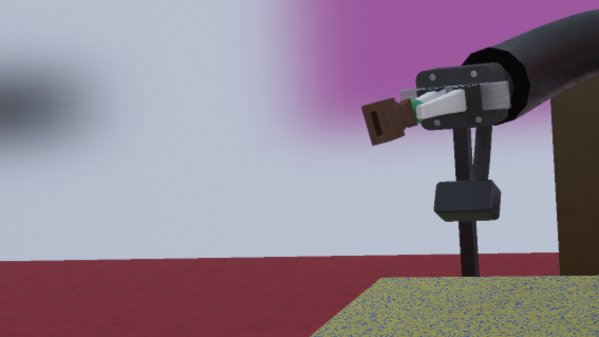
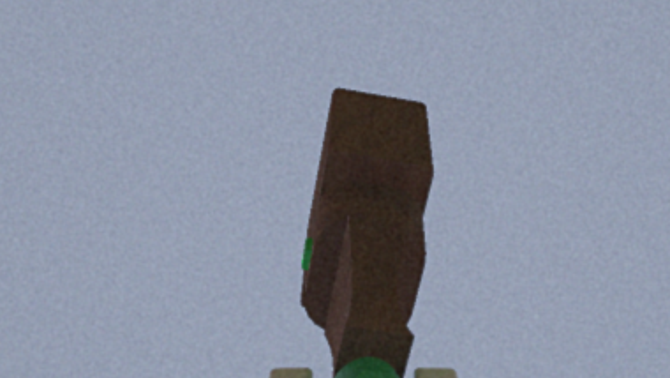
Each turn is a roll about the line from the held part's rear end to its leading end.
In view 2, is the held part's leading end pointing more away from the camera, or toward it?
Away
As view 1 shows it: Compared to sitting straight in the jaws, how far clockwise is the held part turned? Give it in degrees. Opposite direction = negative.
-11
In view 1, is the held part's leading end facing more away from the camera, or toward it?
Toward
